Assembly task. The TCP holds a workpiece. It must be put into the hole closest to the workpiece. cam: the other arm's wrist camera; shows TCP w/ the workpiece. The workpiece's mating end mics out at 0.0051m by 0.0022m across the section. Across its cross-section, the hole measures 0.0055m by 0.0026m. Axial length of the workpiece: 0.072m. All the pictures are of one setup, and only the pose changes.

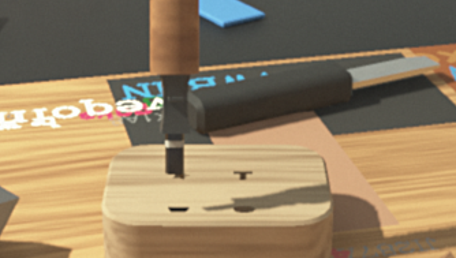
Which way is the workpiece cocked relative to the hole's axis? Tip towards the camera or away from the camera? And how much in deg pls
towards, 19.1 degrees
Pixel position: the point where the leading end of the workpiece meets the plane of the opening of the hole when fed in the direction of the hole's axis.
(175, 207)

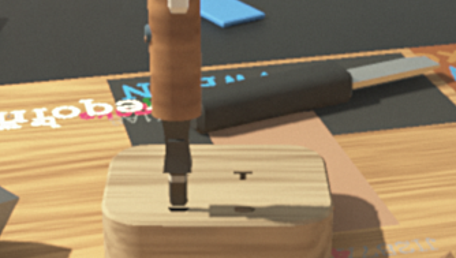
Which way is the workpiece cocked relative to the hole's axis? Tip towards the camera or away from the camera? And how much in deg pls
0.0 degrees
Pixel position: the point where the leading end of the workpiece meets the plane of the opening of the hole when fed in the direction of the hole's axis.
(178, 209)

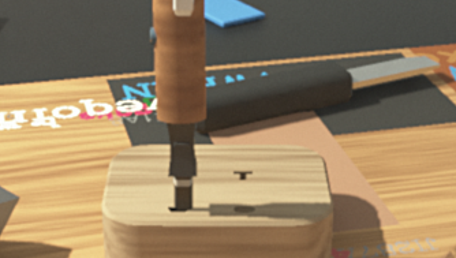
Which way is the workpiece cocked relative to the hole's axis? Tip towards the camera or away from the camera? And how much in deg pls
towards, 2.2 degrees
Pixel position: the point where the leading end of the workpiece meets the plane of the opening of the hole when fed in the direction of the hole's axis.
(183, 209)
